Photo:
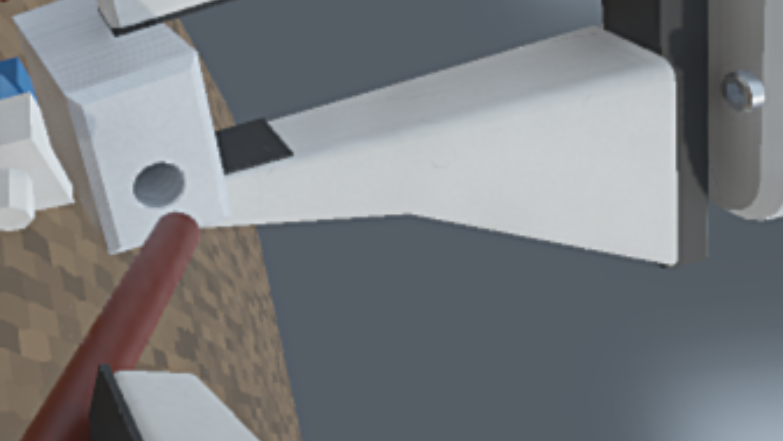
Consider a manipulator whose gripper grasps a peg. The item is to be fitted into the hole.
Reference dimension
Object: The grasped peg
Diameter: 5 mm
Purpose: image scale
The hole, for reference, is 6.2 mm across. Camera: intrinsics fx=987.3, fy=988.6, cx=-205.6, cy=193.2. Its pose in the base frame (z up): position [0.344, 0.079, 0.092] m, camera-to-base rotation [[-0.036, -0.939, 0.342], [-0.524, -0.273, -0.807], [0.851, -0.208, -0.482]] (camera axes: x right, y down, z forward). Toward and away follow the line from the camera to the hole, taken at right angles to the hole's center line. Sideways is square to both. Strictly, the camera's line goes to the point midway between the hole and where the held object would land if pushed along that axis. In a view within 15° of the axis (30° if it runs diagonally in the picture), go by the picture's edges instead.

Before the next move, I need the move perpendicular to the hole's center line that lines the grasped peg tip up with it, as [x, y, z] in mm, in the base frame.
[-0.2, -1.0, 1.5]

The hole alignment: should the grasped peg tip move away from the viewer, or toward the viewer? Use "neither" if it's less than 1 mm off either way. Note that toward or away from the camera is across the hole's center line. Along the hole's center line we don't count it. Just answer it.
Away

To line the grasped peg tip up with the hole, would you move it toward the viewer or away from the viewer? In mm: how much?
1 mm away

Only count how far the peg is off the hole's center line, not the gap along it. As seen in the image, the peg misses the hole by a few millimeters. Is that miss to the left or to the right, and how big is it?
To the left, 1 mm

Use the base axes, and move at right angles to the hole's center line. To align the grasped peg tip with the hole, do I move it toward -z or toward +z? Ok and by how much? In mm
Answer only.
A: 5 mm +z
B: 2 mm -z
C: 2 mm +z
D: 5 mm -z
C

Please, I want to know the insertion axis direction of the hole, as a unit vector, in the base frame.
[0.70, -0.63, -0.33]

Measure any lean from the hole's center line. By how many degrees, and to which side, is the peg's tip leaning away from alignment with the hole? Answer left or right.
21 degrees, right

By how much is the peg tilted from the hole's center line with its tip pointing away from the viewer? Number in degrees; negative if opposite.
21

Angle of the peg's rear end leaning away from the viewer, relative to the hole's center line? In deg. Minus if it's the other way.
-21

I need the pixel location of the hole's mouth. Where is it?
(158, 186)

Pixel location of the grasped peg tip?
(177, 232)

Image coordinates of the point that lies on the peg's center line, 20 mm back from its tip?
(134, 307)

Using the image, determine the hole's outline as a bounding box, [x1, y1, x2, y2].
[133, 163, 184, 208]

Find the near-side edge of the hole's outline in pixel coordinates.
(145, 168)

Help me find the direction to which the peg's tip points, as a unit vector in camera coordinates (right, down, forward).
[0.51, -0.33, 0.79]

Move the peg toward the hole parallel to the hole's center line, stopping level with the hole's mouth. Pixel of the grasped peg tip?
(144, 185)
